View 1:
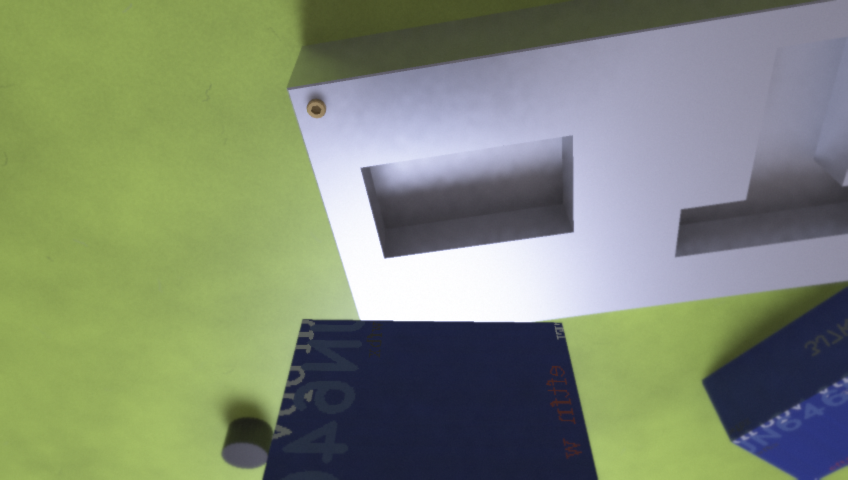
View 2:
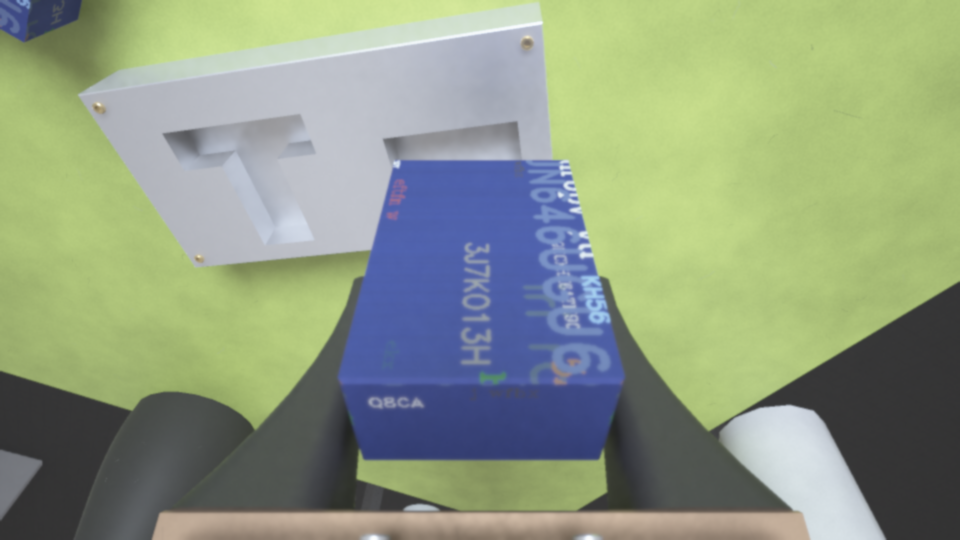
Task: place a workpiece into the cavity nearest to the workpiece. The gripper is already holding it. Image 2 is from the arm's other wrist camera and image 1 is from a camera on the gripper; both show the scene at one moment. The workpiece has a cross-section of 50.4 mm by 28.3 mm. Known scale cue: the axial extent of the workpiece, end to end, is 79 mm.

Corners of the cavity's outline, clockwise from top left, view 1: [360, 167], [573, 135], [573, 232], [383, 259]
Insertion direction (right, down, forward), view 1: [-0.03, -0.61, 0.79]
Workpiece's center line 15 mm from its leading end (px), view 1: [430, 427]
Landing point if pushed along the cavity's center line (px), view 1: [425, 239]
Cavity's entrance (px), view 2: [456, 164]
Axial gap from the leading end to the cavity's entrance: 43 mm
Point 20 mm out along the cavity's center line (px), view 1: [479, 250]
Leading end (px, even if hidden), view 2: [481, 199]
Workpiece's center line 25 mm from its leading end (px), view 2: [481, 250]
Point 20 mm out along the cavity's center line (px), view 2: [451, 192]

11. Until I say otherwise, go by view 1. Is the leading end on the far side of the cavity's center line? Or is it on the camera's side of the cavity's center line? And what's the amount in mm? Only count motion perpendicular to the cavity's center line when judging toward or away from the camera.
11 mm to the far side
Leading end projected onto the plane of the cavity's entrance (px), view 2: [486, 136]
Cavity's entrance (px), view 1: [471, 201]

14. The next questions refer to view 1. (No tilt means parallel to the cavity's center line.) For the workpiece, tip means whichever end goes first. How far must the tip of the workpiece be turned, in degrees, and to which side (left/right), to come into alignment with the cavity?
2 degrees, left
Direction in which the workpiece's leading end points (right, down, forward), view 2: [0.00, -0.66, 0.75]
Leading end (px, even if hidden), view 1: [431, 366]

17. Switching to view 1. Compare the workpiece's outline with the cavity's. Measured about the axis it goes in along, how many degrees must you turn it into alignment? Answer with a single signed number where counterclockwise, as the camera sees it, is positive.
+9 degrees

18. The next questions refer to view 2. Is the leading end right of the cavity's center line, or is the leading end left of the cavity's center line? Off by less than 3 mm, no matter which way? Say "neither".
Right

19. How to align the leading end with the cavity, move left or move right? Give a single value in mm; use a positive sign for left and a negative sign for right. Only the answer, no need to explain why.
10

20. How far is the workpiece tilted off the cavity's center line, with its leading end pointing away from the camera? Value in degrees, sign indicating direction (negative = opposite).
0
